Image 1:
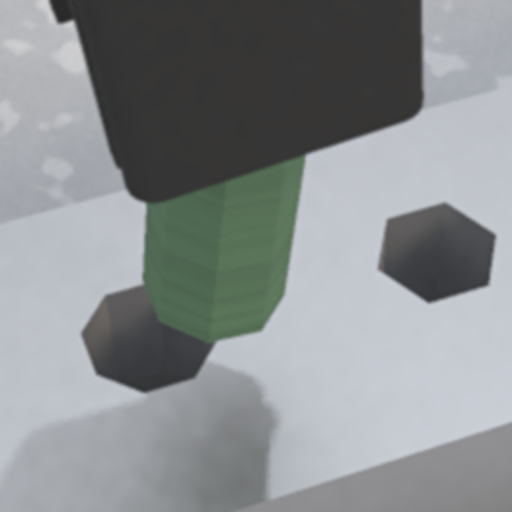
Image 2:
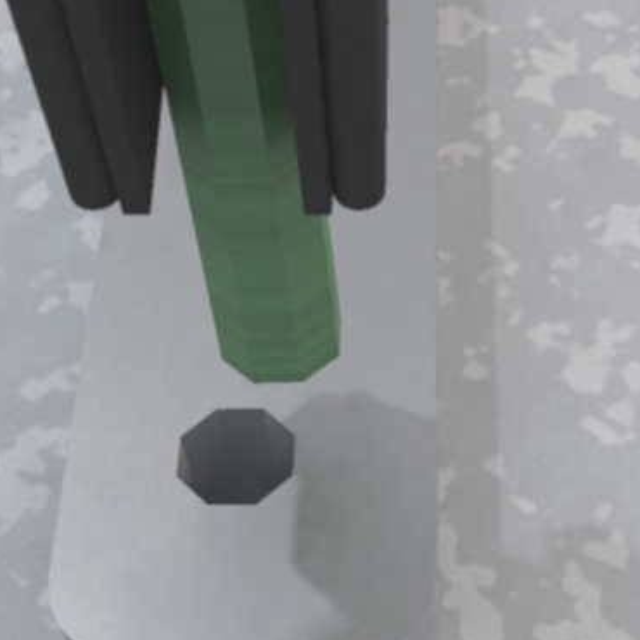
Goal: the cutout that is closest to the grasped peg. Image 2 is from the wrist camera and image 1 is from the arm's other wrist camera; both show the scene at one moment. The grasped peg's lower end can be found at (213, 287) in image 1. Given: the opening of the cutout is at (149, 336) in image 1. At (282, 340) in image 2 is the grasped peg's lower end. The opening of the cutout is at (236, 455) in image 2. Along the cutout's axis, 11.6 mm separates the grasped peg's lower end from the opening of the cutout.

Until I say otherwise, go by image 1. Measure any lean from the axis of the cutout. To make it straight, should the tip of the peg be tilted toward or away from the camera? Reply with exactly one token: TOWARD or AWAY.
AWAY
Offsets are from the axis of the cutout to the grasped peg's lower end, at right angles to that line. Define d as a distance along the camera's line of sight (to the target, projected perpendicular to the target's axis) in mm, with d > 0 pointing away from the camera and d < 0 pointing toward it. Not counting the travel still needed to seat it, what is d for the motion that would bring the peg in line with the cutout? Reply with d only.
4.0
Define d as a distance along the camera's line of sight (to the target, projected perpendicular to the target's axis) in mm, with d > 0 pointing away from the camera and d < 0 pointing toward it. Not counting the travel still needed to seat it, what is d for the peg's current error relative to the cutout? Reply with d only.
-4.0
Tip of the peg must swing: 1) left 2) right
2
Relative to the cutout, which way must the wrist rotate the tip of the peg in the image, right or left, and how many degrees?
Right, 7 degrees
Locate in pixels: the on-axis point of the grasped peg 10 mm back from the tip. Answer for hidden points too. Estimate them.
(222, 201)
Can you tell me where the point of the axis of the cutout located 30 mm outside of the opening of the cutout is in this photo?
(117, 95)
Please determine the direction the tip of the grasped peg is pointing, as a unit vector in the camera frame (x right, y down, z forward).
[-0.18, 0.56, 0.81]
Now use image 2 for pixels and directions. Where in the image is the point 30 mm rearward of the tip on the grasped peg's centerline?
(234, 53)
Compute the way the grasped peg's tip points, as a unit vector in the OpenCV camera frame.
[0.05, 0.63, 0.77]
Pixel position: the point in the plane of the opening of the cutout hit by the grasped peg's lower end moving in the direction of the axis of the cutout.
(294, 415)
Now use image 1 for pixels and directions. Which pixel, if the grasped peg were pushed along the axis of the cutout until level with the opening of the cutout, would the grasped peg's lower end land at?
(219, 368)
